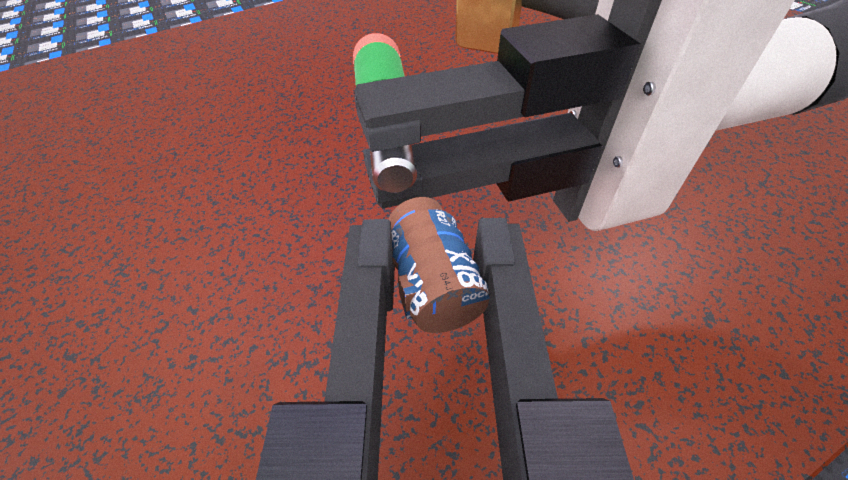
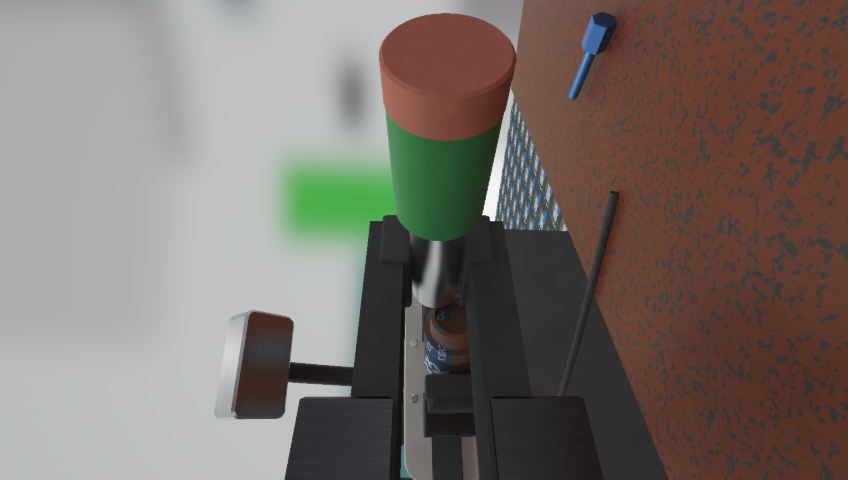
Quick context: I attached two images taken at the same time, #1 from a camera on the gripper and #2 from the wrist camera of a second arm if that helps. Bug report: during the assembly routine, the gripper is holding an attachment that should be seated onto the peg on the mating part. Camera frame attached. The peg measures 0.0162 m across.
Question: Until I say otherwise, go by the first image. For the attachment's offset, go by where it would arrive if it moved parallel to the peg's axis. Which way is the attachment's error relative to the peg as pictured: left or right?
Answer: Right

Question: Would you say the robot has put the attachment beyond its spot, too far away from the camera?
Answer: Yes

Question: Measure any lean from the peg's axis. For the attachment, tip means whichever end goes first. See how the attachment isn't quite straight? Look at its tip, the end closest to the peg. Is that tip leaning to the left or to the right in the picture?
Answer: Left

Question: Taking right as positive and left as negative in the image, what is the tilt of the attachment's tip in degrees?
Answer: -9°

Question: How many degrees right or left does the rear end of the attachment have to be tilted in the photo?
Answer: 9° left.
